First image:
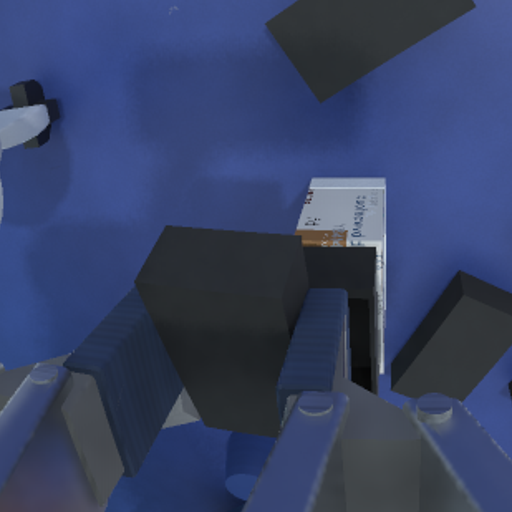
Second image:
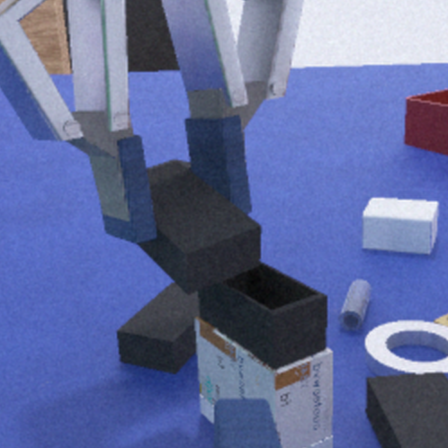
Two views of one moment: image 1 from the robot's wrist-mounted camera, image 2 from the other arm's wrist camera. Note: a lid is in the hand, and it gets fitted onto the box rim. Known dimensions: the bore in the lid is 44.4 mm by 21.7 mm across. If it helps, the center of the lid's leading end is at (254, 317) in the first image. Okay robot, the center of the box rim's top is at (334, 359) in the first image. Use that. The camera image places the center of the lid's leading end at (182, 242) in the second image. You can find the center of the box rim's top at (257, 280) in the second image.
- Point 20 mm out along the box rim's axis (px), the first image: (326, 420)
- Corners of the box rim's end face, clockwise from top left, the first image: (284, 287), (373, 289), (377, 418), (302, 416)
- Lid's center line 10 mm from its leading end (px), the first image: (242, 355)
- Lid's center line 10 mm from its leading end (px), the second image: (181, 216)
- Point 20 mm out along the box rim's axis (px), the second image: (255, 222)
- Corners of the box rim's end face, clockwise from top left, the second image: (196, 267), (244, 252), (327, 295), (273, 314)
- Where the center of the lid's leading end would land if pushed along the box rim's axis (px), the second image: (184, 271)
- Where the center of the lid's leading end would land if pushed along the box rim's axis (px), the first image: (264, 288)
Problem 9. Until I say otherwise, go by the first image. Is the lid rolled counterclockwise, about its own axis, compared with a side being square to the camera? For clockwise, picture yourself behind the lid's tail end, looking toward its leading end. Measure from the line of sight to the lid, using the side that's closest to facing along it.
Yes
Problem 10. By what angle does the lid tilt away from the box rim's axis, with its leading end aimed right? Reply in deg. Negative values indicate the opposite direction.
+1
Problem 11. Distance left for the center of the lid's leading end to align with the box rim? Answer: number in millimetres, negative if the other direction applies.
-20
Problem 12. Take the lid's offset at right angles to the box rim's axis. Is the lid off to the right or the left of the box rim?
It's off to the left.
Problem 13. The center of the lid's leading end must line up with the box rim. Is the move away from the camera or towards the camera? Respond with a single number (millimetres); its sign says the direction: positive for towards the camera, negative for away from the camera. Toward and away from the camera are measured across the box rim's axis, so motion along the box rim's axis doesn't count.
-16
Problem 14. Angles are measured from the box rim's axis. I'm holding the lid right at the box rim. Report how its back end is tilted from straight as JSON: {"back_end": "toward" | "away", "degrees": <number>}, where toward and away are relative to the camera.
{"back_end": "away", "degrees": 13}
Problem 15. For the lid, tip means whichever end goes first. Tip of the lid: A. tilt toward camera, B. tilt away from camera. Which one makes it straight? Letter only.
B
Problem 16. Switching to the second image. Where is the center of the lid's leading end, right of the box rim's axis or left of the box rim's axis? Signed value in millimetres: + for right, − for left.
-24
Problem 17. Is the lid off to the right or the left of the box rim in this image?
The left
